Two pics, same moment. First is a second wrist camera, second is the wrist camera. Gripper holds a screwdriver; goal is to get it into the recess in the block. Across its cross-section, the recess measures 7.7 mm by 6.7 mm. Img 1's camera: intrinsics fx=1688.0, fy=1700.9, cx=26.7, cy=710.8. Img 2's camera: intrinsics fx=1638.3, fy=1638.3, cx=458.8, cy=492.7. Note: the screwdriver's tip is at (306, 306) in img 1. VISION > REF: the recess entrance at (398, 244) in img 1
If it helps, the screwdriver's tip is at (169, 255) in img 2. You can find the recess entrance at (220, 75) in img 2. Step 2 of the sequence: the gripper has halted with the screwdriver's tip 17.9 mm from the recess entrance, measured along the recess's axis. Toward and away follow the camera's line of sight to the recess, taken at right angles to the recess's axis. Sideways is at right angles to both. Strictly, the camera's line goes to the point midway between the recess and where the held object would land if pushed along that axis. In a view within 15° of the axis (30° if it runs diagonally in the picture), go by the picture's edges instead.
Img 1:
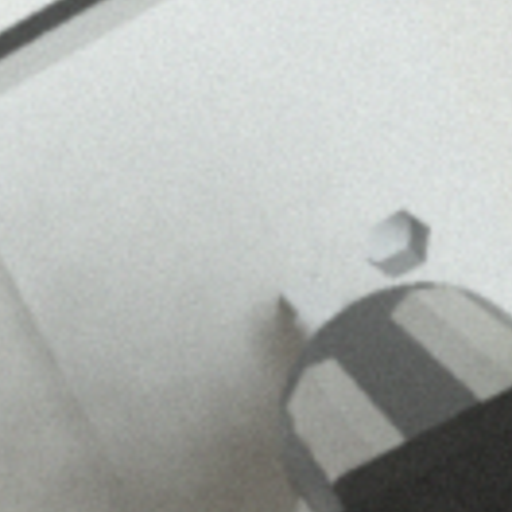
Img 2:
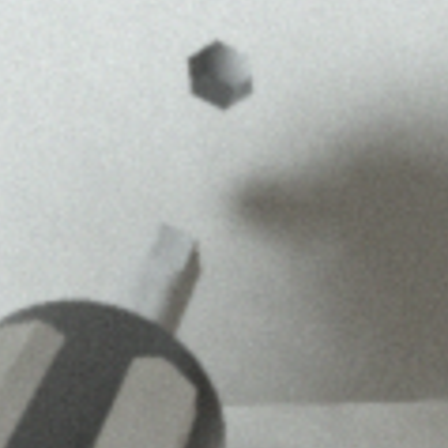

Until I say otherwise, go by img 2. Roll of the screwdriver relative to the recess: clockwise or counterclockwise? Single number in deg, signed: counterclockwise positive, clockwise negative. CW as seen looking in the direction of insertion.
2
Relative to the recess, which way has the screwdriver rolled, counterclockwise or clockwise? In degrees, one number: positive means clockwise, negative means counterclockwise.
-2
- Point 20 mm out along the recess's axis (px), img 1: (443, 286)
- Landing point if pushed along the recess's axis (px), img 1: (277, 267)
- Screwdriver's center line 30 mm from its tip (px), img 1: (381, 387)
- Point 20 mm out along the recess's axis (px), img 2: (192, 136)
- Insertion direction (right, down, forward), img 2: [0.01, -0.51, 0.86]
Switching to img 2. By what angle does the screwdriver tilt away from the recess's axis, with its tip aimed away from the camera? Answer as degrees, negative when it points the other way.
2
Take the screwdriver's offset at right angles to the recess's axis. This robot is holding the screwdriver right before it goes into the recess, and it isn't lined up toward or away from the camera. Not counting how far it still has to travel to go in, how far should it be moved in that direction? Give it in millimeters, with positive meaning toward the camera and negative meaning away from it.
+13.2 mm
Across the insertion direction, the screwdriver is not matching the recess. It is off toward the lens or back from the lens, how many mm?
Back from the lens, 13.2 mm.
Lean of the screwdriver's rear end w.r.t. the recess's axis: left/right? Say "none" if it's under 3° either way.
none
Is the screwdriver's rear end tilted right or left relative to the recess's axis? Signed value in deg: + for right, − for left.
-1
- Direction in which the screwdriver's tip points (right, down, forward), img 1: [-0.07, -0.44, 0.89]
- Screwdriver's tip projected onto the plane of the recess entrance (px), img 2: (195, 192)
